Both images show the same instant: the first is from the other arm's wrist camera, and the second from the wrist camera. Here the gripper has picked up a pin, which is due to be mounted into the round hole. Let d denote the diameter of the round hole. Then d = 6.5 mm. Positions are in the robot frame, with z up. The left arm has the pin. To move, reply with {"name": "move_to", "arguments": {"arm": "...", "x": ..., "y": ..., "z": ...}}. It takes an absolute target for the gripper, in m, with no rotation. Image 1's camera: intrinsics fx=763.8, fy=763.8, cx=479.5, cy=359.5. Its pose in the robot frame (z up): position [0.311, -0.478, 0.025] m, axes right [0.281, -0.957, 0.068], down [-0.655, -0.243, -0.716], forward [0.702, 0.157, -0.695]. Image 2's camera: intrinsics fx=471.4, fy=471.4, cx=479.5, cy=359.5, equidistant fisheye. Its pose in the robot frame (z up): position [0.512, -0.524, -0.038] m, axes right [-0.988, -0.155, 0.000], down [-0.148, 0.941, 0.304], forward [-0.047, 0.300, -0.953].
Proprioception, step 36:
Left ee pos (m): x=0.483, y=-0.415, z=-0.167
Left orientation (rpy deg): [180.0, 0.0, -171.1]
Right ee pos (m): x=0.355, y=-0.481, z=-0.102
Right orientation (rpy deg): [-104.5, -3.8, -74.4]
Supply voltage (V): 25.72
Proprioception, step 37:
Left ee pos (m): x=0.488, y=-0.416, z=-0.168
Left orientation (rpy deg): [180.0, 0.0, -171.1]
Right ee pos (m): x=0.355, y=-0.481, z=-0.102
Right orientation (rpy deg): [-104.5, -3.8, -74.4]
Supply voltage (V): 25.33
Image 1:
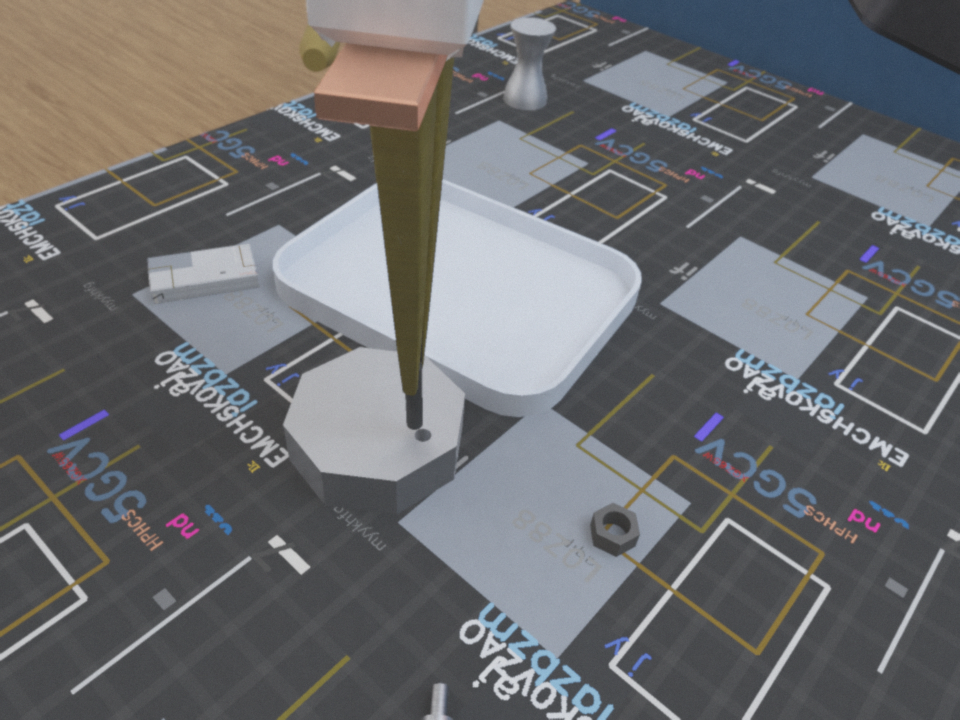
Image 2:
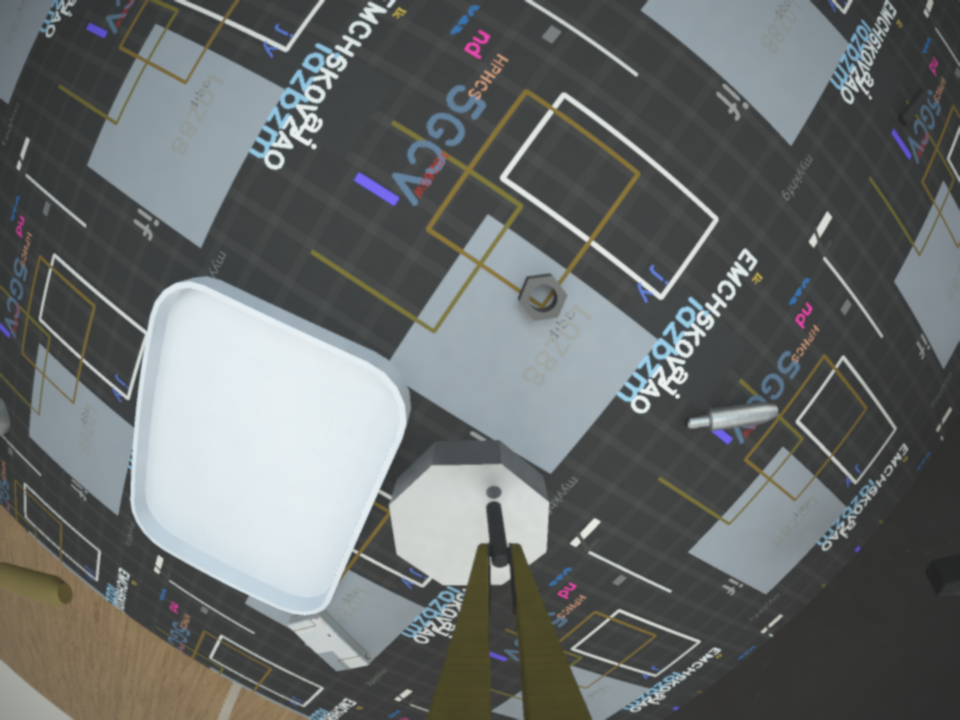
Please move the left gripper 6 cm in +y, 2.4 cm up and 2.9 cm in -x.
{"name": "move_to", "arguments": {"arm": "left", "x": 0.459, "y": -0.356, "z": -0.144}}
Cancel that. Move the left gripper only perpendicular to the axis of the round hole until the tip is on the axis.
{"name": "move_to", "arguments": {"arm": "left", "x": 0.488, "y": -0.419, "z": -0.168}}
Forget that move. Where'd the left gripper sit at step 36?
x=0.483, y=-0.415, z=-0.167
